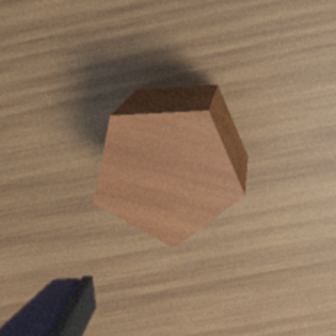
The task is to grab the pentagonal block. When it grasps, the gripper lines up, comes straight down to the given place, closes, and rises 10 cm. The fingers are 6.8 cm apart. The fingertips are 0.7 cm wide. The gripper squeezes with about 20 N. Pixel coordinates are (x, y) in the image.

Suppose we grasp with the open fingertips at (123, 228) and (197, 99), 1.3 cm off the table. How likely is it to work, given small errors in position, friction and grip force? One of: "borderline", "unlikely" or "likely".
unlikely
